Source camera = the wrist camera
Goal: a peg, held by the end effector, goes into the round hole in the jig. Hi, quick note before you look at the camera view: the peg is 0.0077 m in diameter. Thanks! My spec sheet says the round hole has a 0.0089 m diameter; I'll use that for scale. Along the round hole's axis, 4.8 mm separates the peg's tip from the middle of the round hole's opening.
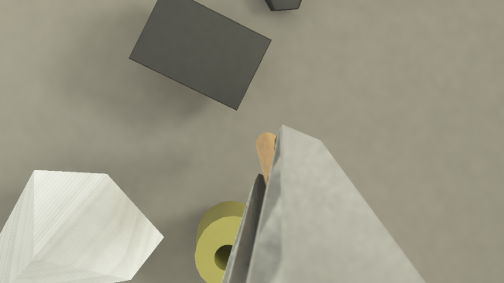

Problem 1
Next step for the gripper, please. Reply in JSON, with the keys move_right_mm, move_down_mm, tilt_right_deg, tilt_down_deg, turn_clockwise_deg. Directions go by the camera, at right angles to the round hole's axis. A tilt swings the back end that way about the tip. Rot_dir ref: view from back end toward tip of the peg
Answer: {"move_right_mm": -13.0, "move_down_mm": 38.4, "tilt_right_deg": 1, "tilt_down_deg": -3, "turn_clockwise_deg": 0}
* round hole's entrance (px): (227, 257)
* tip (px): (267, 144)
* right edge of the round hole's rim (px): (240, 257)
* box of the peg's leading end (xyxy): [255, 132, 279, 155]
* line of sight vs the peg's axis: 11°
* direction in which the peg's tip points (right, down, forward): [-0.12, -0.10, 0.99]
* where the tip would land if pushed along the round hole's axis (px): (266, 142)
